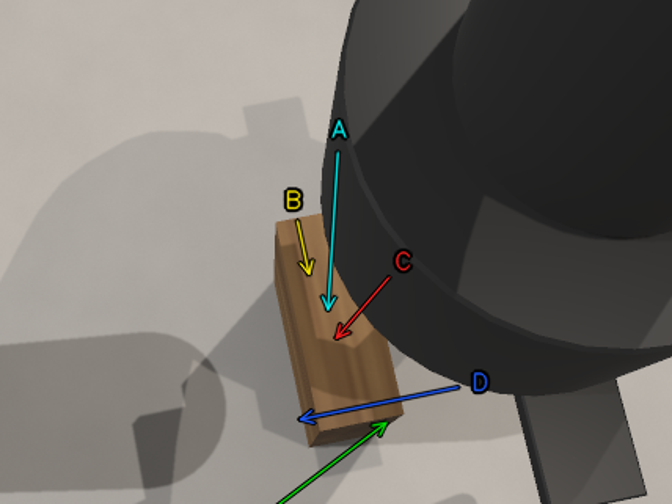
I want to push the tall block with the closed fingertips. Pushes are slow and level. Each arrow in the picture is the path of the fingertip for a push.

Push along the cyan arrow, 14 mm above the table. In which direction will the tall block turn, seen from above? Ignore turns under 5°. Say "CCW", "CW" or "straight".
straight
